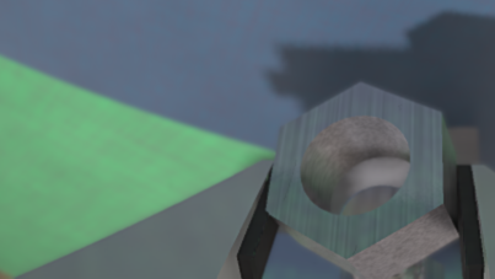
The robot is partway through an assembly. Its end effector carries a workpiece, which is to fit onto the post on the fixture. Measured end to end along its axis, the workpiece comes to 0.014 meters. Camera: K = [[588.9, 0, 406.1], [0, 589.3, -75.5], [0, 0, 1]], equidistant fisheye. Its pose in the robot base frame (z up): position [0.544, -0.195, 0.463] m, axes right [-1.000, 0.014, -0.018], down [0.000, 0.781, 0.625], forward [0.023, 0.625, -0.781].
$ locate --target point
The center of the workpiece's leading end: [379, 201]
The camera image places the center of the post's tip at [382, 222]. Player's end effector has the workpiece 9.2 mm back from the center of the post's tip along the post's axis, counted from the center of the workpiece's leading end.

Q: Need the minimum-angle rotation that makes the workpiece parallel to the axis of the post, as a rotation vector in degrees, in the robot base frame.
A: [0, 0, -12]
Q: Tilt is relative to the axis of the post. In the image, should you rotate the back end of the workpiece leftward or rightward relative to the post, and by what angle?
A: Rightward, 12°
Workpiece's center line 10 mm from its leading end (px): [361, 174]
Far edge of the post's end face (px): [377, 186]
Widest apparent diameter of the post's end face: 83 px
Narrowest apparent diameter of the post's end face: 73 px
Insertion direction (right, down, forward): [0.01, 0.78, 0.62]
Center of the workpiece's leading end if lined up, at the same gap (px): [379, 200]
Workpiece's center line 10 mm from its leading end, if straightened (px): [375, 173]
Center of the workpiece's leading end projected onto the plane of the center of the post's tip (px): [382, 222]
